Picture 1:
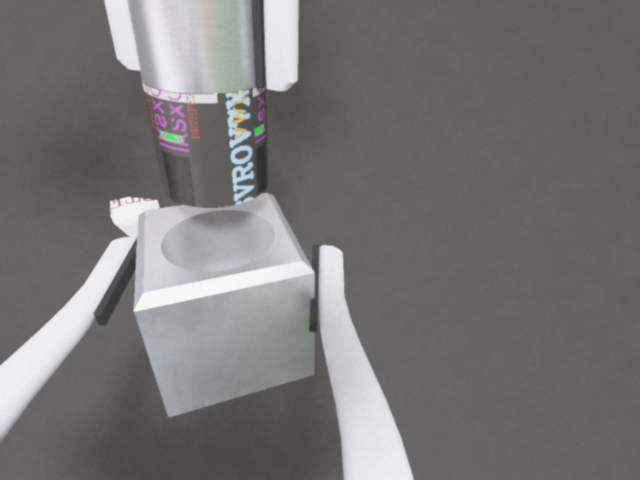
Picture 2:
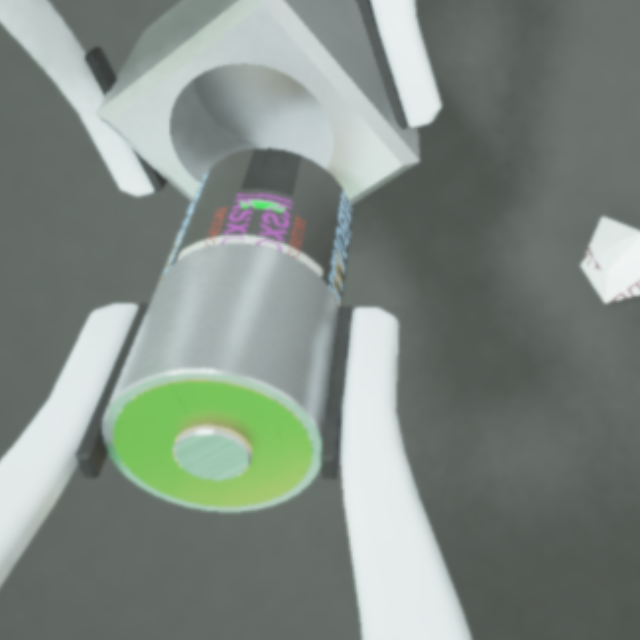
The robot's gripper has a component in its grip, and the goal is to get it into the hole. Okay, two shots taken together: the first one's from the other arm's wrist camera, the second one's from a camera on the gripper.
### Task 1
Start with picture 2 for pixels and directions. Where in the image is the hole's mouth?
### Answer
(252, 138)
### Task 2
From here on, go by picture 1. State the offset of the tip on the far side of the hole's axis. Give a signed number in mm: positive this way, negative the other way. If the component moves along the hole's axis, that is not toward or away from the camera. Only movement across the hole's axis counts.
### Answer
9.5
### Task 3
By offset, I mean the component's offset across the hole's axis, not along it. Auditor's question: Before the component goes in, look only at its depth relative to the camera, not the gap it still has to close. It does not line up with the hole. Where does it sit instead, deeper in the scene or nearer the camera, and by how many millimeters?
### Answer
Deeper in the scene, 9.5 mm
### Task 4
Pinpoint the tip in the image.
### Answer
(217, 183)
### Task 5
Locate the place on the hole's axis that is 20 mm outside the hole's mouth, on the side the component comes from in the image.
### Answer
(208, 162)
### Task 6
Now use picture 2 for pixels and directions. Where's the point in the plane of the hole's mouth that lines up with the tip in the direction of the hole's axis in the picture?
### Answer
(280, 181)
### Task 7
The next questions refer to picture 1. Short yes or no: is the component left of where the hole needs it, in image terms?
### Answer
No
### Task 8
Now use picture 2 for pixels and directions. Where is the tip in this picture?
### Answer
(274, 214)
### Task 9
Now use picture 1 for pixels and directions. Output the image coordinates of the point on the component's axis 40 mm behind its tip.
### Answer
(198, 5)
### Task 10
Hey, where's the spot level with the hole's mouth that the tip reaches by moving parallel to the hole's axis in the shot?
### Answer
(222, 217)
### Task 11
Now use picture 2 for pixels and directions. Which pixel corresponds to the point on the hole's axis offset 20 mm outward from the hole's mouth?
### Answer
(235, 203)
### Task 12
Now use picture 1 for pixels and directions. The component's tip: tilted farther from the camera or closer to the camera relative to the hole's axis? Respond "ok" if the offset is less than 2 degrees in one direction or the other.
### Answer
ok
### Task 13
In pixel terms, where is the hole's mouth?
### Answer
(219, 237)
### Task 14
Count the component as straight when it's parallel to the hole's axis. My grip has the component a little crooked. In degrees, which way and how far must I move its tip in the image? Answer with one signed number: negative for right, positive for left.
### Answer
-2°
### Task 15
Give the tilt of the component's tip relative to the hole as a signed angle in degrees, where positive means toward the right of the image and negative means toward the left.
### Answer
-2°
